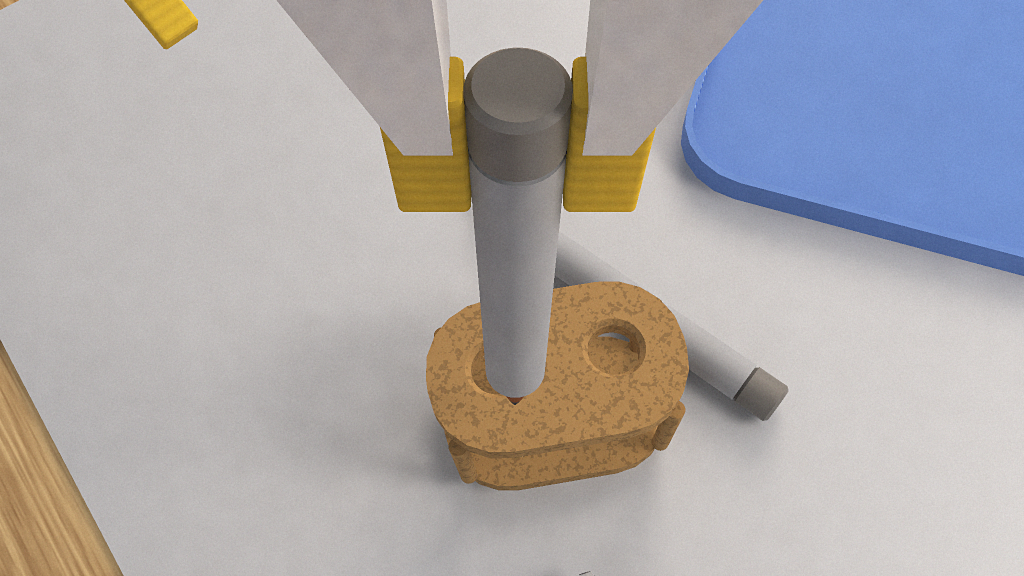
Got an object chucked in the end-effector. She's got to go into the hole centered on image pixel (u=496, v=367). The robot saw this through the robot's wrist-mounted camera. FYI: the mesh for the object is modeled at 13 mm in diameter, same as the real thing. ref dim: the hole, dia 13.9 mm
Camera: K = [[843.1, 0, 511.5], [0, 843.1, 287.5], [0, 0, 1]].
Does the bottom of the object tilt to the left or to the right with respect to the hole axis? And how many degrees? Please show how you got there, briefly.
Bottom at (514, 402)
50 mm back along its center line: (515, 319)
If it were straight, that would be at (505, 323)
The difference has a component of 10.3 px to the right
At about 5.28 px/mm, that's 10.3 / 5.28 = 2.0 mm
Its top leans asin(2.0 / 50) = 2° that way, so its bottom points to the left
So: 2° left
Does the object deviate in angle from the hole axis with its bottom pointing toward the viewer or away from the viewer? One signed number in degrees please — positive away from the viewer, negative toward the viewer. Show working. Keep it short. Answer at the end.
If it were straight, the object would be seen about 17° from end-on
It's seen about 18° from end-on
Its top leans 18 - 17 = 1° away from the viewer, so its bottom points toward the viewer
So: -1
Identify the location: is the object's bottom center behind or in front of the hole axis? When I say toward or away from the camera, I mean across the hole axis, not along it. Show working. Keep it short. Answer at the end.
Bottom at (514, 402), hole at (496, 367)
Gap along the axis ≈ 10.8 mm
Pushed straight in, it lands at (516, 415)
Its miss has a component of 50.0 px toward the viewer
Scale that way ≈ 3.71 px/mm
Offset = 50.0 / 3.71 = 13.5 mm
So: In front
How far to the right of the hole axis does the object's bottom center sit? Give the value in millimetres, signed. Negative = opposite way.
3.3
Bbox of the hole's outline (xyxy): [470, 342, 523, 392]
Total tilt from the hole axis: 2°
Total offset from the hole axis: 13.9 mm
